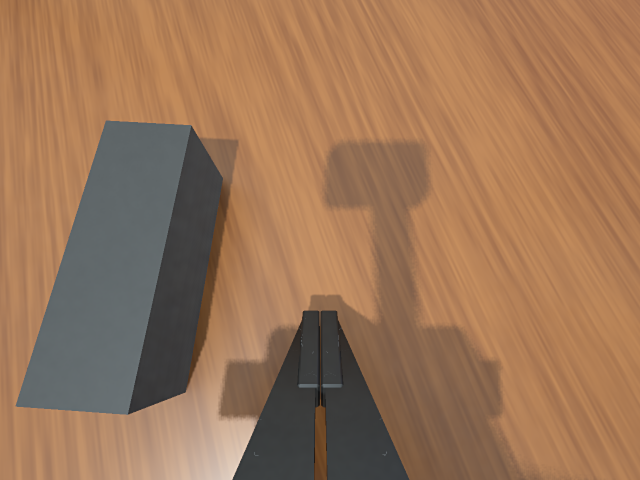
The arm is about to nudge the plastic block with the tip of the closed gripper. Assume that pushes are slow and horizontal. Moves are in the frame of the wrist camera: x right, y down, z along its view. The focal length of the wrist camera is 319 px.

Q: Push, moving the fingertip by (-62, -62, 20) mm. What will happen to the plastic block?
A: It slides, and turns counterclockwise by about 20° (seen from above).

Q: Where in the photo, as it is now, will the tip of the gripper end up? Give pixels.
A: (161, 148)
